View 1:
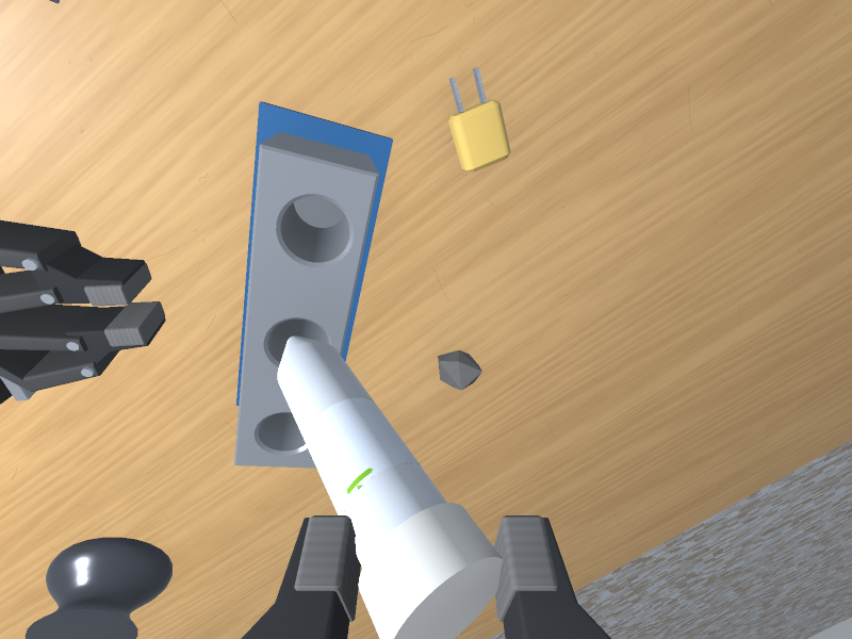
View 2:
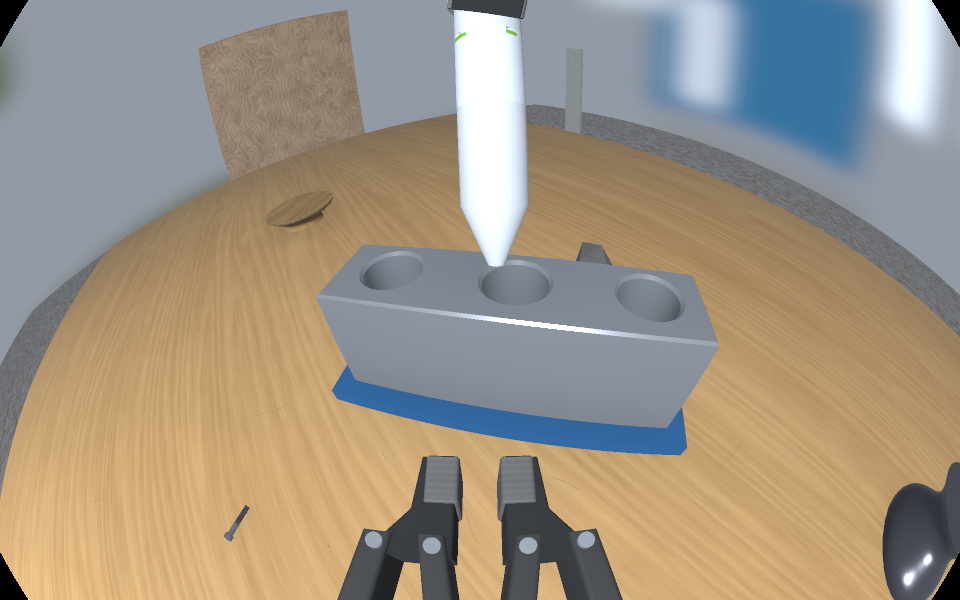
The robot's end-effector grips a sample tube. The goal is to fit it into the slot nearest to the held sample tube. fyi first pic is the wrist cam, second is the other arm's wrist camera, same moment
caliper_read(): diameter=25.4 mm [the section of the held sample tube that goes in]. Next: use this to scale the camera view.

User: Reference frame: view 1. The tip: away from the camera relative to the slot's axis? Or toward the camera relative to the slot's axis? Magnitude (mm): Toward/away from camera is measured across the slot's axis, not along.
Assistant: Toward, 7 mm

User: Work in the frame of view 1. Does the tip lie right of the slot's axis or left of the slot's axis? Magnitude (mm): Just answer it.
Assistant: Left, 2 mm

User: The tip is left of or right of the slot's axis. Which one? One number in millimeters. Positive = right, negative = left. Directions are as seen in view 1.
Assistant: -2

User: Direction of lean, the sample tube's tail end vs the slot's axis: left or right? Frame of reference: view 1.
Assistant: Right

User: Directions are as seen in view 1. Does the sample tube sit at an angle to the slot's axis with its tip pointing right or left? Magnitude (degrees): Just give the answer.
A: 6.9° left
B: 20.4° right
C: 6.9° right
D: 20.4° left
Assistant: D
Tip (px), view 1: (294, 342)
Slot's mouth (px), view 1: (298, 346)
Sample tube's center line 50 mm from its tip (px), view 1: (335, 412)
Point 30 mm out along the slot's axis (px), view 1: (292, 386)
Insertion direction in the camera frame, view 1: [-0.19, -0.48, 0.86]
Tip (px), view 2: (496, 264)
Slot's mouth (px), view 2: (515, 280)
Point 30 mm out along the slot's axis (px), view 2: (515, 212)
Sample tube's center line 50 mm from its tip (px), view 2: (492, 133)
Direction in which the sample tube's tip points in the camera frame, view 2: [0.04, 0.95, 0.32]
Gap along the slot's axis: 8 mm
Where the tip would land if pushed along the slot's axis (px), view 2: (496, 281)
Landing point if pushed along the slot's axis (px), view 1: (296, 332)

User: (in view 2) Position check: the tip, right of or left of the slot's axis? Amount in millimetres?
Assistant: Left, 8 mm

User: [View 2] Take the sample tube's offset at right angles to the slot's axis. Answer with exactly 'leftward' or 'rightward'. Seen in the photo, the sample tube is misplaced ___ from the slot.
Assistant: leftward
